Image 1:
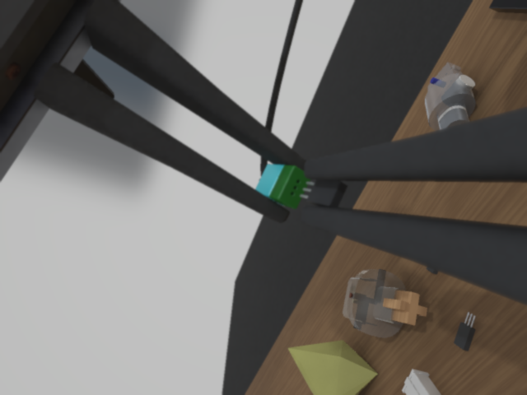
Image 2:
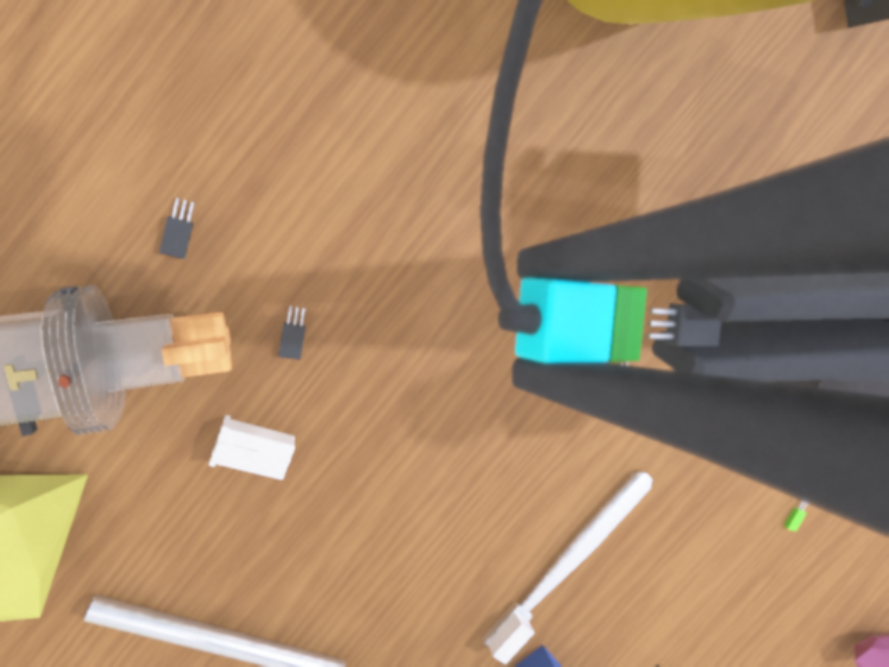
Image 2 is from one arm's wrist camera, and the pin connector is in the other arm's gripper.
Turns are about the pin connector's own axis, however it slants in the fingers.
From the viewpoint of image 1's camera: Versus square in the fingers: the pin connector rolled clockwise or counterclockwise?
clockwise

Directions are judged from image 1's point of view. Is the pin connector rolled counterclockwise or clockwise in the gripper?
clockwise

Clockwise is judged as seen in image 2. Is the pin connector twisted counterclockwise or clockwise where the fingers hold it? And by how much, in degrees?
counterclockwise, 23 degrees

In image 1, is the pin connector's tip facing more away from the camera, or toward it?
away

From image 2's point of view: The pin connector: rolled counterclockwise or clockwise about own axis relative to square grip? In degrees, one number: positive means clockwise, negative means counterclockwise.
-23
